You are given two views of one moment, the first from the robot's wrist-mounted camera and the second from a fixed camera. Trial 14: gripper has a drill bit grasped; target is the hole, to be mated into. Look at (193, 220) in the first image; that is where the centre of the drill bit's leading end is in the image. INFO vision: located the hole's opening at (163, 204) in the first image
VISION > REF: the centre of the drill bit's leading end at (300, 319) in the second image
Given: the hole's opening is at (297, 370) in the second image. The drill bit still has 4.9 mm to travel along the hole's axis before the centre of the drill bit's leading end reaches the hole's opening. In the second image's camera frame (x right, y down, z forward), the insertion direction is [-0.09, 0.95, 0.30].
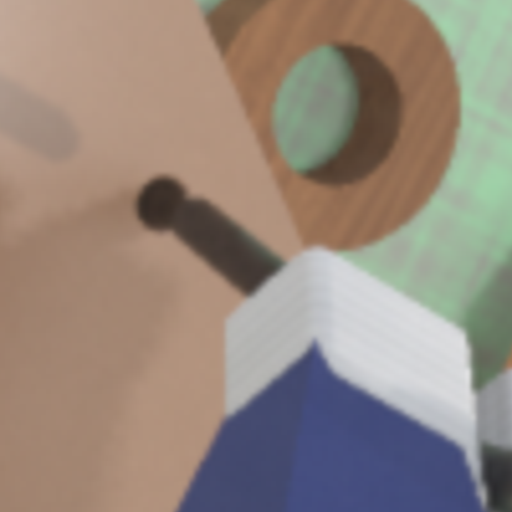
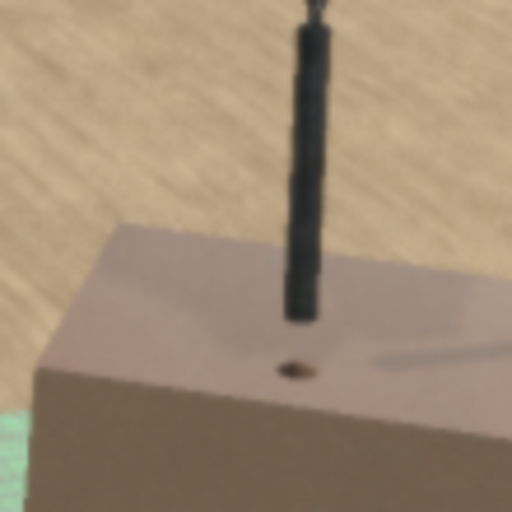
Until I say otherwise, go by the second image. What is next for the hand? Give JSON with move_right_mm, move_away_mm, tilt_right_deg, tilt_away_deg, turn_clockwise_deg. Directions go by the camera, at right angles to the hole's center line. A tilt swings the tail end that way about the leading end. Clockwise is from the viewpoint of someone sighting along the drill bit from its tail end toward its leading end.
{"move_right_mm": 0.2, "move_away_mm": -0.1, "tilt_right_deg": 3, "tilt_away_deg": -7, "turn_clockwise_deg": 0}
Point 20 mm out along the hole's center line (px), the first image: (299, 258)
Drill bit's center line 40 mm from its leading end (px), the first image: (465, 446)
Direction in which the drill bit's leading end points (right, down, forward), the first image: [-0.32, -0.38, 0.87]
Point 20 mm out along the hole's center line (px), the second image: (318, 162)
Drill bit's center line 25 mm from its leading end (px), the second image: (313, 45)
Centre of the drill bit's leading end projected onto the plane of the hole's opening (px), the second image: (295, 369)
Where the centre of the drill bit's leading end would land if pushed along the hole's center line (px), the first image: (163, 208)
